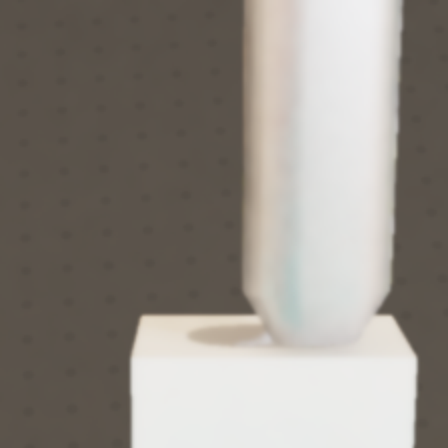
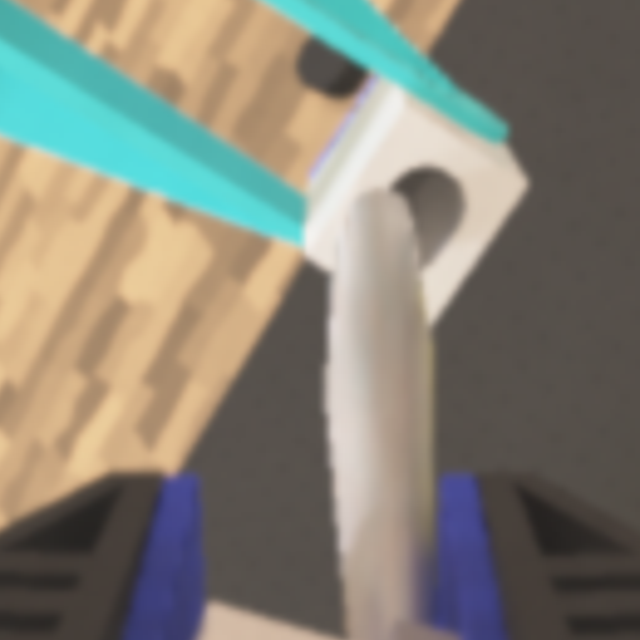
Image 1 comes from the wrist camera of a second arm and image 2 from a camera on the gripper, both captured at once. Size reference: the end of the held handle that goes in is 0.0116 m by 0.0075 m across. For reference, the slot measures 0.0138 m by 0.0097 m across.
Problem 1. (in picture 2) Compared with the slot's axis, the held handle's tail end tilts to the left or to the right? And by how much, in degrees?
Left, 1°
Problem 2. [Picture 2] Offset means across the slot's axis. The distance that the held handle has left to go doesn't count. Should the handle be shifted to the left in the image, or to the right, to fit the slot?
It should be shifted to the right.
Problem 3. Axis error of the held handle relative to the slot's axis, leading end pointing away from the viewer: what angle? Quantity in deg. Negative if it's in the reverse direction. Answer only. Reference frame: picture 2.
1
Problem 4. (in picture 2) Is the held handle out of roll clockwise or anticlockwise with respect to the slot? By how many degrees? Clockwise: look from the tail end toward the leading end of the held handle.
Anticlockwise, 14°
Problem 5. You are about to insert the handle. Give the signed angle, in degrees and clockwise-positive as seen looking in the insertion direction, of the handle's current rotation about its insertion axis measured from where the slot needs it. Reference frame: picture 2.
-14°
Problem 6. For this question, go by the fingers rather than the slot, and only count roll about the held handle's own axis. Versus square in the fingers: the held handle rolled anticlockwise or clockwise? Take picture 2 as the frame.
Clockwise
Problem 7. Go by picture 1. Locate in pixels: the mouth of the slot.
(270, 335)
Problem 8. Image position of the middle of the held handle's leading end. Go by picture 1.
(315, 339)
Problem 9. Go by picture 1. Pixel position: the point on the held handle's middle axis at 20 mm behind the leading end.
(321, 74)
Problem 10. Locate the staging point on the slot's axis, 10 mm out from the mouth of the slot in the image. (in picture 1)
(271, 210)
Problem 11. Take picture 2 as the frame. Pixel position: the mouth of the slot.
(416, 219)
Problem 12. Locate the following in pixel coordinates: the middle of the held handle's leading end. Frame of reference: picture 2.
(372, 227)
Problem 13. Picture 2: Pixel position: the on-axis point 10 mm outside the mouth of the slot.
(421, 243)
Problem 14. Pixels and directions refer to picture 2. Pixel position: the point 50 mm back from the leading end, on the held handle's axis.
(380, 380)
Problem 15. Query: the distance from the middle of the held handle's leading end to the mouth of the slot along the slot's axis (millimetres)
0.5 mm
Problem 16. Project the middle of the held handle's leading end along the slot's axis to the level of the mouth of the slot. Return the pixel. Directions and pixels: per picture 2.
(372, 226)
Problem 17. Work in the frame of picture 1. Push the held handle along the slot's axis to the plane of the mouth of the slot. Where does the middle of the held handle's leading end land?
(315, 345)
